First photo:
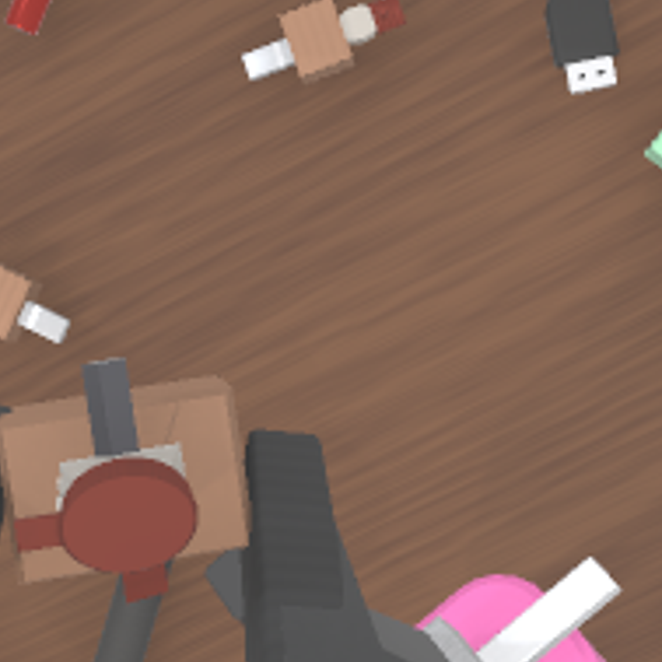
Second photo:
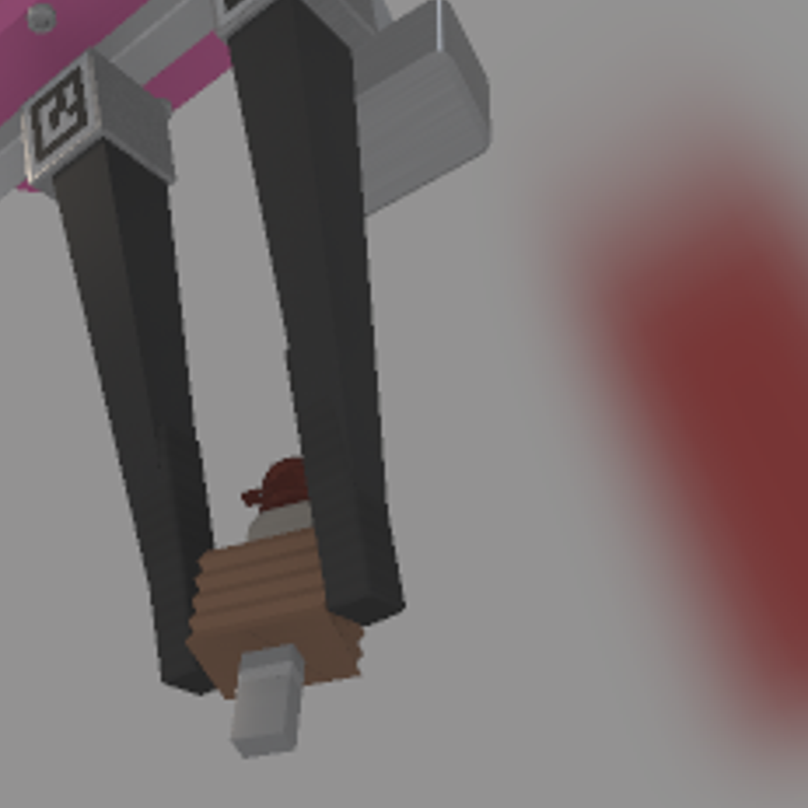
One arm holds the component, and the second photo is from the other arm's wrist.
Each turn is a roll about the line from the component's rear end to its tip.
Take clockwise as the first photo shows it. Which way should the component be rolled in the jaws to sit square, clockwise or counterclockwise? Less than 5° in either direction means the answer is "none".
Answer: clockwise

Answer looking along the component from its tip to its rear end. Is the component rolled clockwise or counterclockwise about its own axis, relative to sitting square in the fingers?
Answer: clockwise
